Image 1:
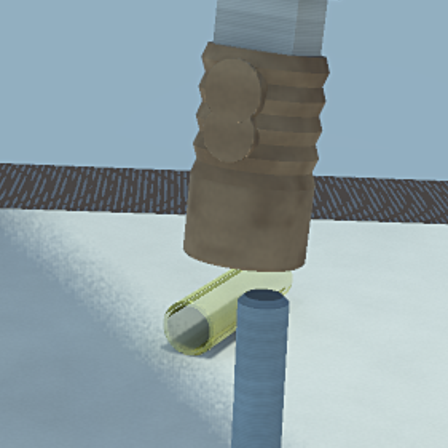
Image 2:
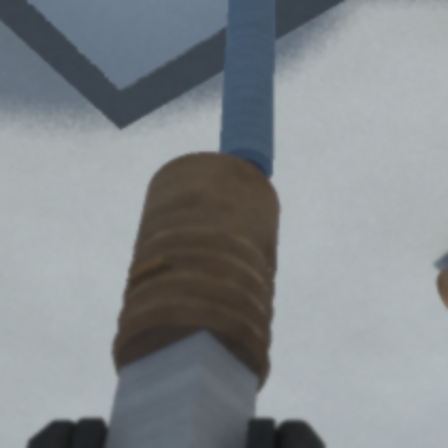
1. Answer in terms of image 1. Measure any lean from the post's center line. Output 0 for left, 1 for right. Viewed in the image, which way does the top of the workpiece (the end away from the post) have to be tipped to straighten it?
0
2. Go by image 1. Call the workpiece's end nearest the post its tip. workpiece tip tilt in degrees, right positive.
-3.8
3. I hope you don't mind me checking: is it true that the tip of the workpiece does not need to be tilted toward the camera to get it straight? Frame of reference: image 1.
Yes
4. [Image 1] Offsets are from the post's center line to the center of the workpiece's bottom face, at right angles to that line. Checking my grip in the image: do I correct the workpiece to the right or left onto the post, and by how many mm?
Right, 2 mm
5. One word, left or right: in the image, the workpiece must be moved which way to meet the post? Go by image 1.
right
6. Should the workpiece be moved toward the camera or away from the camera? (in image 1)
toward the camera
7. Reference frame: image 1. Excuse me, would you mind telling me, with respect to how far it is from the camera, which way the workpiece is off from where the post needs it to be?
Too far from the camera
